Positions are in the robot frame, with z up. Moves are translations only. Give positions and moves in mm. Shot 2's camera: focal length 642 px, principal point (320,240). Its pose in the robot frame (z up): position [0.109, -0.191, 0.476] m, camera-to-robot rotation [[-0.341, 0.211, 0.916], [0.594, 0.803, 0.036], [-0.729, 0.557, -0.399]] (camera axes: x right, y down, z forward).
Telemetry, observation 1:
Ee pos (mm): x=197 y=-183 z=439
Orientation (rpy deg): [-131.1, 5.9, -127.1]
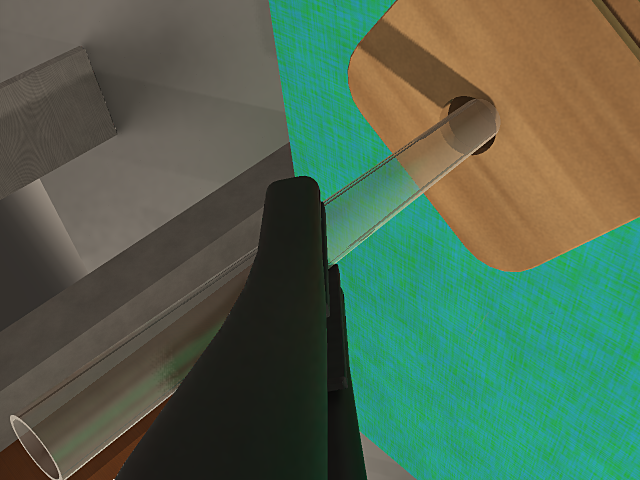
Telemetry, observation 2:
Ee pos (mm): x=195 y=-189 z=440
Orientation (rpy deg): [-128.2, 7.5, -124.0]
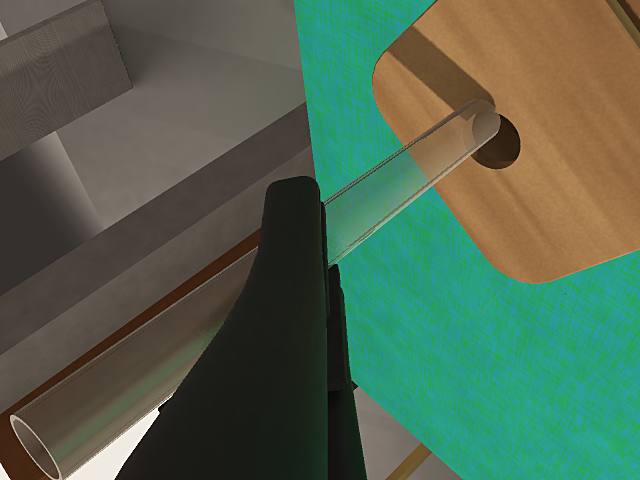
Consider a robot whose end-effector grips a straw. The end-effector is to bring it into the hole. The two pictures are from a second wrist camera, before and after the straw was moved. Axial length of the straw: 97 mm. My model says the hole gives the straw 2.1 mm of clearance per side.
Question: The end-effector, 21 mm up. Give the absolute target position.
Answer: x=195 y=-189 z=461

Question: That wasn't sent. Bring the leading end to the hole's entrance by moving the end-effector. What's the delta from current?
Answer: x=3 y=5 z=-2
